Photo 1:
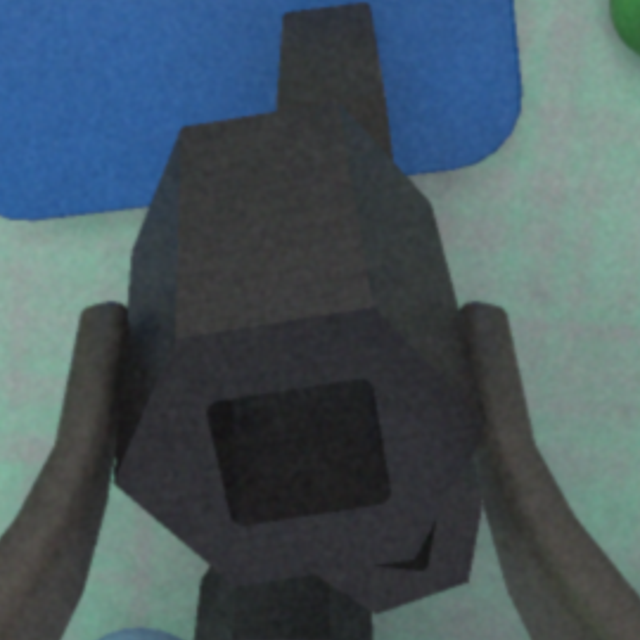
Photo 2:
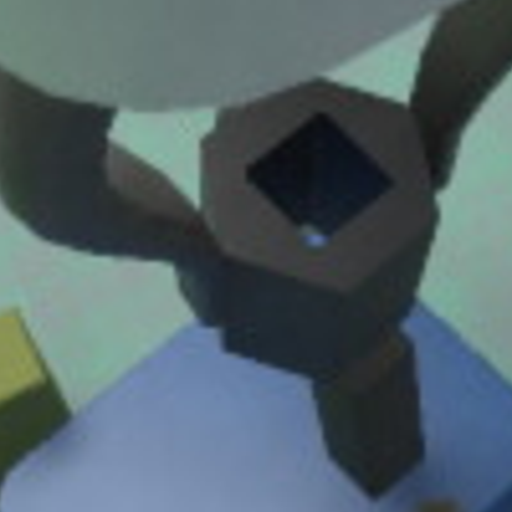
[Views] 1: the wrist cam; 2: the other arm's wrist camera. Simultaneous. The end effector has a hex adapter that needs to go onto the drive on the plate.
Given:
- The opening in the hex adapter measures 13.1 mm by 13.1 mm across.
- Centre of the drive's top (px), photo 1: (336, 152)
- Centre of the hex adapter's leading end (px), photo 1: (280, 225)
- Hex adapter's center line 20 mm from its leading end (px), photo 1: (291, 353)
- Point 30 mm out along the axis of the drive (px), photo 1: (342, 261)
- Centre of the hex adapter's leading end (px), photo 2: (304, 283)
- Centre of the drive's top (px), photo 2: (357, 342)
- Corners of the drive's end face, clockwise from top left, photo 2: (297, 341), (360, 290), (417, 343), (353, 397)
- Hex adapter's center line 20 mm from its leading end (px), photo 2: (313, 221)
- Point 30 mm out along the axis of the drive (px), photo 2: (339, 239)
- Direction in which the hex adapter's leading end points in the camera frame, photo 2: [-0.16, 0.42, 0.89]
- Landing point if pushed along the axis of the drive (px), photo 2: (321, 360)
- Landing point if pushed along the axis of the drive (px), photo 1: (284, 145)

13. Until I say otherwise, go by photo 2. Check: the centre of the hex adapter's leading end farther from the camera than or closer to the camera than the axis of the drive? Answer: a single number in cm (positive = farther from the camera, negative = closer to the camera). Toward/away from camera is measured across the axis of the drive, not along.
-0.17

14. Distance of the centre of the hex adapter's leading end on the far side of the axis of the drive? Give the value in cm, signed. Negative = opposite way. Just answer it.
-0.17

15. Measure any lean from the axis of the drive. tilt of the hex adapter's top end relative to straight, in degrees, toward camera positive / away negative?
+8.0°

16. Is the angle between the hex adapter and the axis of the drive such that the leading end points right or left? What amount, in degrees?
7.7 deg left

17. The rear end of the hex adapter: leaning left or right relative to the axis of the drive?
Right

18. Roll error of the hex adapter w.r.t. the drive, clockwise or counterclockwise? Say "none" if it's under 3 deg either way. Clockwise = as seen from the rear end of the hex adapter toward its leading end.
none

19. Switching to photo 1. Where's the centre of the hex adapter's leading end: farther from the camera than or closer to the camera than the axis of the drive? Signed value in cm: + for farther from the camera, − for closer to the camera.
-0.08
